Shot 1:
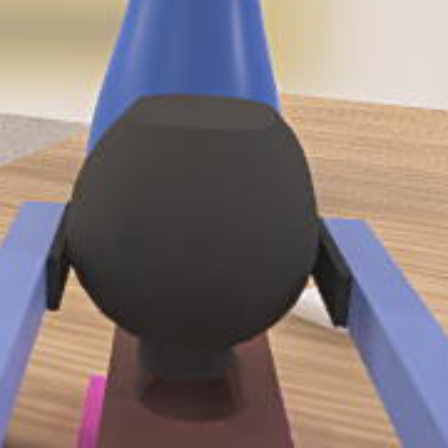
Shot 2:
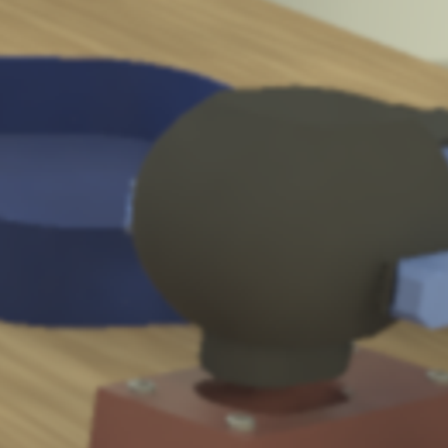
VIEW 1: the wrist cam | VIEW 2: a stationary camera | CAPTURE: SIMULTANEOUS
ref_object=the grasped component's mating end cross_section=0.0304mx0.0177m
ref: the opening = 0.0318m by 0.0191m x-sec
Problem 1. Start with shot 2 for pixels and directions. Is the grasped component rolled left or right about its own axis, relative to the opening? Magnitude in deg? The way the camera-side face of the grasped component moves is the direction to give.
5° left
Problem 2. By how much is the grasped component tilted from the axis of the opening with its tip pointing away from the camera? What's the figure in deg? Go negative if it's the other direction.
0
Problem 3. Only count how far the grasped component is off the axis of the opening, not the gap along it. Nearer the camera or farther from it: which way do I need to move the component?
Farther from it.
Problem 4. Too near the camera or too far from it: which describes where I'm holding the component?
Too near the camera.
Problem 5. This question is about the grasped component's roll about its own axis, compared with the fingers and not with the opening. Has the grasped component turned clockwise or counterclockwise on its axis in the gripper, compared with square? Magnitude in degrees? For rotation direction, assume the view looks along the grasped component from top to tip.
6° clockwise
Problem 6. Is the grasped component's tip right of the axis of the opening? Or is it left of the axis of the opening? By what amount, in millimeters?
1 mm left
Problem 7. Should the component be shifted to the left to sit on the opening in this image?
No
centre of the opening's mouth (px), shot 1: (190, 376)
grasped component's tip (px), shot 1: (187, 346)
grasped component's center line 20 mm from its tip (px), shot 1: (193, 248)
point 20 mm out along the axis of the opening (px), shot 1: (197, 277)
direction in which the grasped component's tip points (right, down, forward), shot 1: [-0.04, 0.97, 0.22]
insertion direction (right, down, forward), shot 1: [-0.04, 0.97, 0.22]
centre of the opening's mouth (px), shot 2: (275, 391)
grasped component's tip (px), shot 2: (273, 369)
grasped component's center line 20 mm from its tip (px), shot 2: (290, 257)
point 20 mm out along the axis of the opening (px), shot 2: (292, 280)
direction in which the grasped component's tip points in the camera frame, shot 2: [-0.12, 0.93, 0.34]
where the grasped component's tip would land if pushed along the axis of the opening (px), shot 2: (269, 394)
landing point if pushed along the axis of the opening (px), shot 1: (185, 368)
